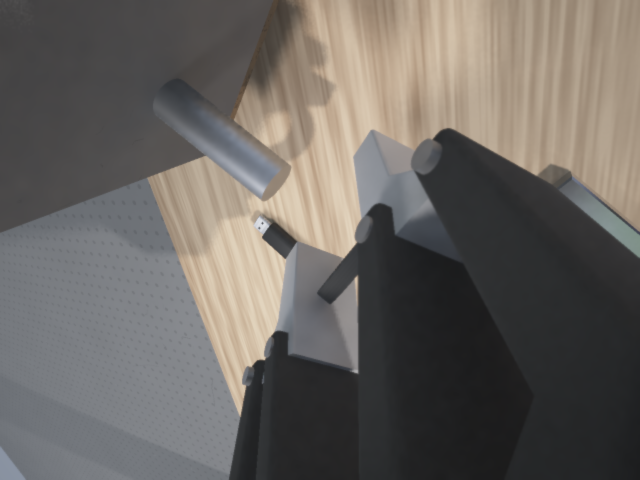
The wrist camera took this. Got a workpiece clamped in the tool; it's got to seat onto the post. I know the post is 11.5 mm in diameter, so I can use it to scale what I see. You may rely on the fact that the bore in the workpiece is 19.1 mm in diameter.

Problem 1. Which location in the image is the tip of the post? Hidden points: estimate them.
(276, 183)
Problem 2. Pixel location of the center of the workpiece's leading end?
(355, 245)
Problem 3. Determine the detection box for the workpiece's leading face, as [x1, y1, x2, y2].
[316, 196, 394, 293]
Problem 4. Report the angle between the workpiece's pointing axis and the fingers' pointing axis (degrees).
61
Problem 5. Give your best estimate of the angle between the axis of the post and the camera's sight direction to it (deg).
75
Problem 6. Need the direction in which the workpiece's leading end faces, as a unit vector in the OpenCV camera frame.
[-0.78, -0.63, 0.08]
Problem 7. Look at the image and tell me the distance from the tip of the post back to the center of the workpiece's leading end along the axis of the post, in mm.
25
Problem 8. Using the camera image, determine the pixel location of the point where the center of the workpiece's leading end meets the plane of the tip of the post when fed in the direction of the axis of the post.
(276, 181)
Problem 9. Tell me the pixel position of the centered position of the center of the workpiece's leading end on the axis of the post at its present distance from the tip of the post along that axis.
(354, 245)
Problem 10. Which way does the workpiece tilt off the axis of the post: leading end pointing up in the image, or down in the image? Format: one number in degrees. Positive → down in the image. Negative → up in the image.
0
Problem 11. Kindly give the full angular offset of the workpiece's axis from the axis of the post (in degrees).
0
